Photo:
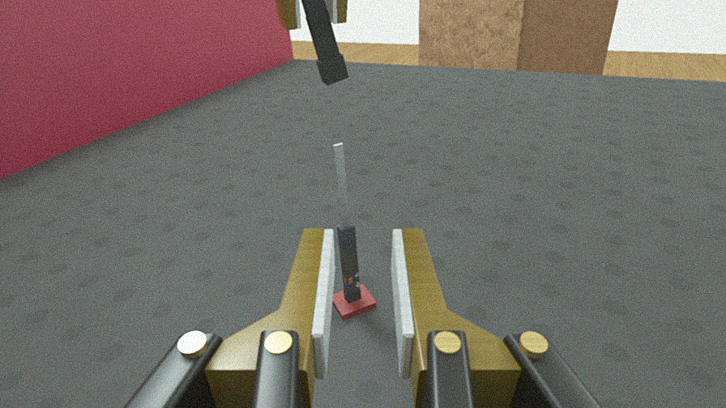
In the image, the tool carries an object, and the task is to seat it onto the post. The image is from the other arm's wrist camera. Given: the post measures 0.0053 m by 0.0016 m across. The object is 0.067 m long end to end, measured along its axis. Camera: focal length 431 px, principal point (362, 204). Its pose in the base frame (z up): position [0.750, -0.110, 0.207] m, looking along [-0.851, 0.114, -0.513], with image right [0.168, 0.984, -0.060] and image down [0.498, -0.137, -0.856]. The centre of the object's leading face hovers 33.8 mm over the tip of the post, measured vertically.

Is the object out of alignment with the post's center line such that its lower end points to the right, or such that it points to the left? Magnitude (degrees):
Right, 11 degrees

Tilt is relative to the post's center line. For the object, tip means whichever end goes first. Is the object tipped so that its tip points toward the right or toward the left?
Its tip points toward the right.

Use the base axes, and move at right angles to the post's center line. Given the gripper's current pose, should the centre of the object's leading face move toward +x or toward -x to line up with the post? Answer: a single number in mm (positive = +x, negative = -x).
9.5

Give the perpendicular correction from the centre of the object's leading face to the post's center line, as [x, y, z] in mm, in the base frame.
[9.5, -2.9, 0.0]

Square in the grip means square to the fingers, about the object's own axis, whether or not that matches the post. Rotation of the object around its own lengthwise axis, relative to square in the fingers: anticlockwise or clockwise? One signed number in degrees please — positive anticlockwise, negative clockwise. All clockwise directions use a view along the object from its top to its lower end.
-2

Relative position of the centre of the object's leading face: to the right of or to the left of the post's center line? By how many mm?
Right, 2.1 mm
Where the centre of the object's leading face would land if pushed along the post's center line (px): (340, 137)
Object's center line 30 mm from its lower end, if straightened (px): (330, 20)
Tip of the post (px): (337, 144)
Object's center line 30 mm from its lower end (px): (319, 23)
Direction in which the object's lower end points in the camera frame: [0.24, 0.78, 0.58]

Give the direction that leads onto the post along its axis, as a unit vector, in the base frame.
[0.00, 0.00, -1.00]

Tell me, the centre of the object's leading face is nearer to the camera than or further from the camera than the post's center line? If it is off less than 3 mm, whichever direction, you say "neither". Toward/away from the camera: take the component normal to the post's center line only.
Further

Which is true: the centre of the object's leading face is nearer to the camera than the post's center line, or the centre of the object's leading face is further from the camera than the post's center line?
Further

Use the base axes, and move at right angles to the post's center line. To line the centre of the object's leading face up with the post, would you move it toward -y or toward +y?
-y

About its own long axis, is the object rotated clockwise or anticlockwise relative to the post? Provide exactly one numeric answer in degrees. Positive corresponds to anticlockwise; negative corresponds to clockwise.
-2
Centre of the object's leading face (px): (335, 79)

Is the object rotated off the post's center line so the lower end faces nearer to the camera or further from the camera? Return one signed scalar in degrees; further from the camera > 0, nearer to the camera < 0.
5

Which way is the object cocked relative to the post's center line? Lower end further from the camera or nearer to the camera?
Further
